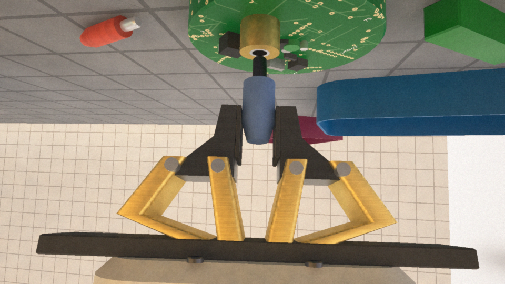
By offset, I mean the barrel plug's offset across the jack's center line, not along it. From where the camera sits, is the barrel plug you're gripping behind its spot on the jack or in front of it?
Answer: In front
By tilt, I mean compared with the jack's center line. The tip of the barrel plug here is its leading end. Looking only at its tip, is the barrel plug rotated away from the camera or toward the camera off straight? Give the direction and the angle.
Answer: Away from the camera, 11°
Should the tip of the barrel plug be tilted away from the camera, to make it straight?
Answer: No
